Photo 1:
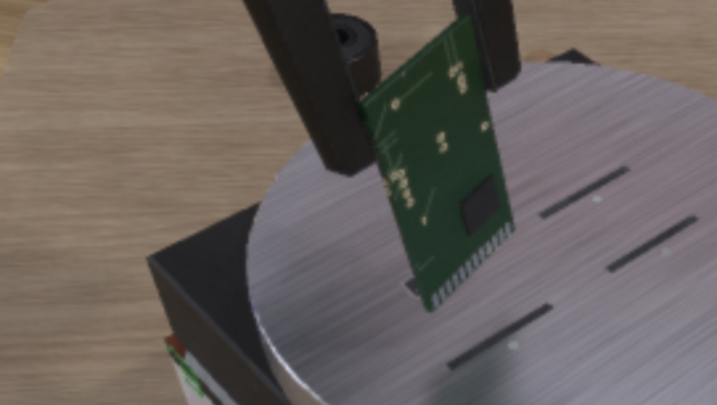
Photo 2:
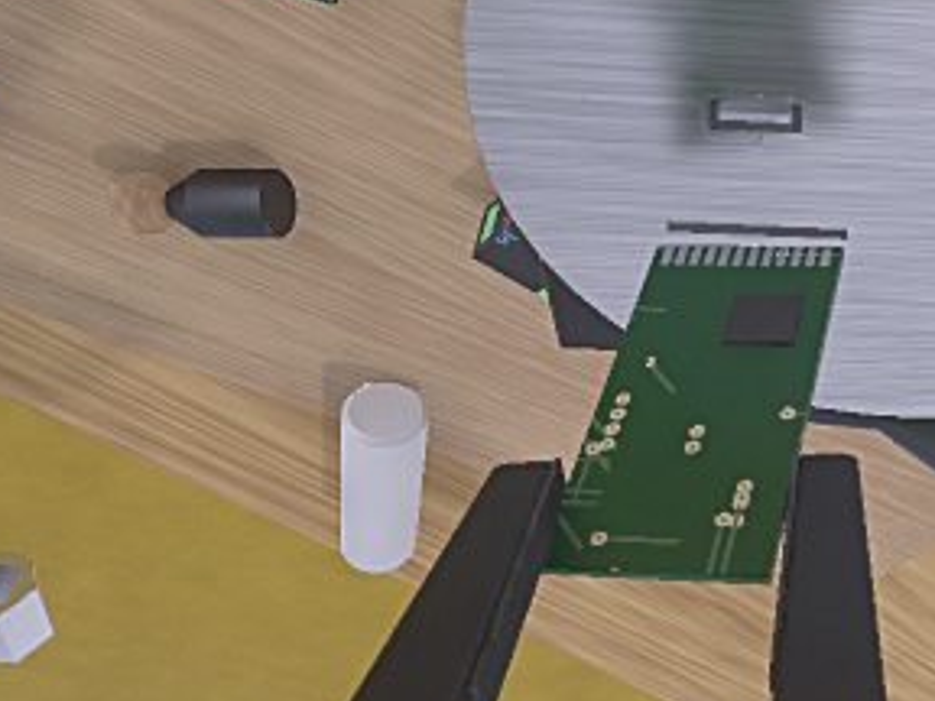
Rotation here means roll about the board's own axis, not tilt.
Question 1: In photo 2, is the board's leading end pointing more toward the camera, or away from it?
away
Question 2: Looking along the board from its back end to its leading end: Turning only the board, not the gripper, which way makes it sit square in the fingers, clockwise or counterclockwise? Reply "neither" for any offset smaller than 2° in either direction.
clockwise
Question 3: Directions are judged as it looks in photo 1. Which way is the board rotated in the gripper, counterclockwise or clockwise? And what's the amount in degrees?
counterclockwise, 5°
